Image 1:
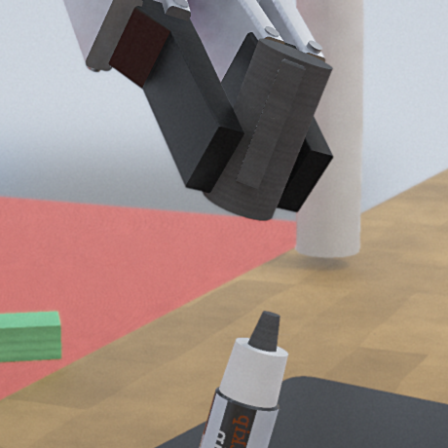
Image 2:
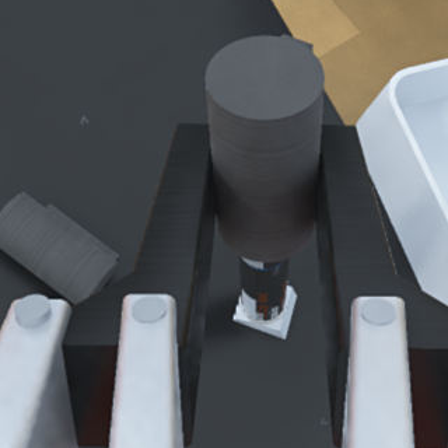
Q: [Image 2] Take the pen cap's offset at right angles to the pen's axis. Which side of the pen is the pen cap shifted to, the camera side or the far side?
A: The camera side, 29 mm.
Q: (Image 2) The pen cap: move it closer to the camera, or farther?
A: Farther
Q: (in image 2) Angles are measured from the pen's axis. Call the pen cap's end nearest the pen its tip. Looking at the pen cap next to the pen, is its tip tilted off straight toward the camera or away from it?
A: Its tip is tilted off toward the camera.
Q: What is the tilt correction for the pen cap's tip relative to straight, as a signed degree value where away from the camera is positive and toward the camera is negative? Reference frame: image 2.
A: +11°
